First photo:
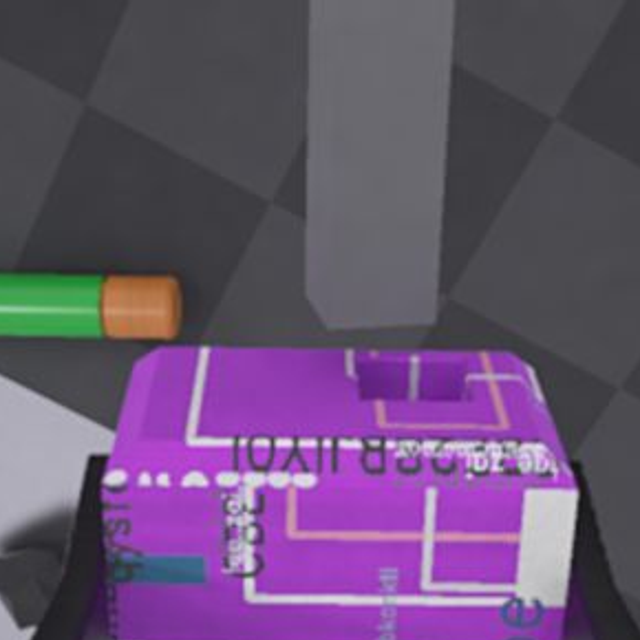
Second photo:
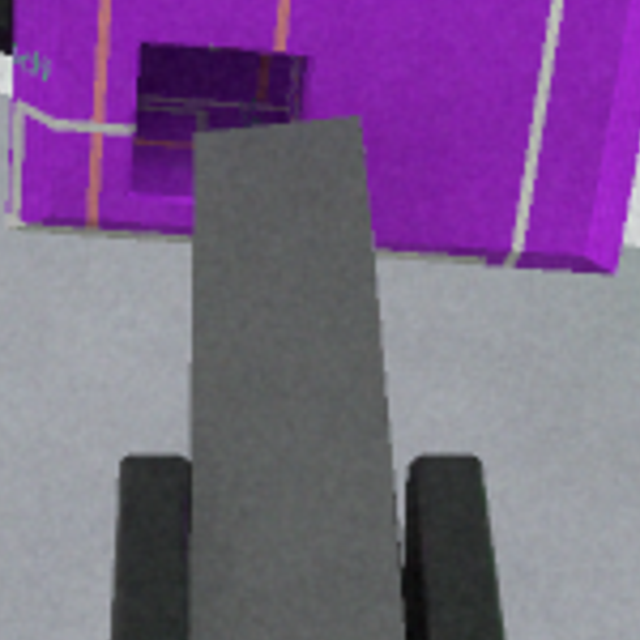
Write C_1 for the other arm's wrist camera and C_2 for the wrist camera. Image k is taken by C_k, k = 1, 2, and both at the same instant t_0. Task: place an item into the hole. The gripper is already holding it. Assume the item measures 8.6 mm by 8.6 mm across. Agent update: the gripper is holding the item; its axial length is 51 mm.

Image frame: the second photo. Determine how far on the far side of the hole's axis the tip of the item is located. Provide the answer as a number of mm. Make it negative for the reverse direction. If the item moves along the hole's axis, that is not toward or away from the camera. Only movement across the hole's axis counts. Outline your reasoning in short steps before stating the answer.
The second photo: leading end at (286, 197), hole at (217, 128)
The first photo: leading end at (368, 308), hole at (412, 378)
Let g be the gap along the axis, d the offset away from the second photo's camera, and s the offset to the right in the second photo
s ≈ 3.6 mm
In the second photo it looks 3.6 mm out along the axis: 0.45 g + 0.89 d - 0.02 s = 3.6
In the first photo it looks 5.3 mm out along the axis: 0.93 g + 0.37 d - 0.07 s = 5.3
Solving: g = 5.4 mm, d = 1.4 mm
Final answer: +1.4
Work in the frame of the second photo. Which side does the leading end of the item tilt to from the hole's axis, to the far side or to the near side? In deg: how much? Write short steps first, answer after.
Leading end at (286, 197)
30 mm back along its center line: (298, 525)
If it were straight, that would be at (298, 525)
The difference has a component of 0.3 px to the far side
At about 18.77 px/mm, that's 0.3 / 18.77 = 0.0 mm
Its back end leans asin(0.0 / 30) = 0° that way
Final answer: 0°
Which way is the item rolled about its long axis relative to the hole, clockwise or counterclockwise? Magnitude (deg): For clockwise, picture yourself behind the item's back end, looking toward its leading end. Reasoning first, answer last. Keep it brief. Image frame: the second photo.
Across its leading end, its midline runs from (205, 206) to (367, 189)
Matched to the hole, that would run from (204, 191) to (367, 203)
So it's rolled about 12° counterclockwise
Final answer: counterclockwise, 12°
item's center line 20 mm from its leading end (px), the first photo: (378, 47)
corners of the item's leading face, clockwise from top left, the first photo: (305, 293), (406, 288), (435, 323), (327, 329)
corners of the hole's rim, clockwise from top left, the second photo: (139, 45), (307, 58), (291, 207), (129, 195)
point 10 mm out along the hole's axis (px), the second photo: (217, 218)
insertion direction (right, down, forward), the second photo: [-0.01, -0.59, 0.81]
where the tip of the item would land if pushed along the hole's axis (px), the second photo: (284, 148)
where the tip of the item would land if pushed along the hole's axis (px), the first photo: (366, 373)
